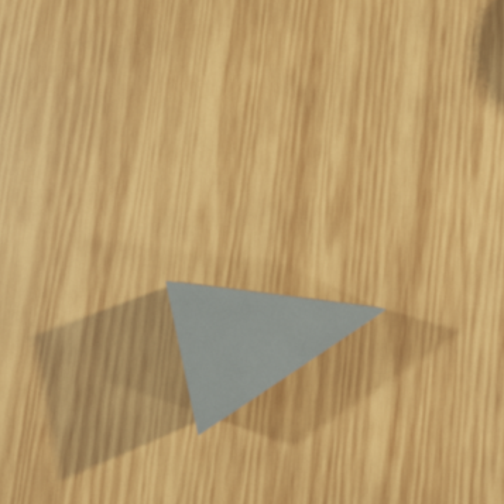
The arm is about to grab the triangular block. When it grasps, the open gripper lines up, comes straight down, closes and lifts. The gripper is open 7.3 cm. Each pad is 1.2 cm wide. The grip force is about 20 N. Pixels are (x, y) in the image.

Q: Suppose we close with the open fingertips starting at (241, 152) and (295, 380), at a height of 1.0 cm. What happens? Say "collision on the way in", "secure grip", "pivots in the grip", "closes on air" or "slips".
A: secure grip
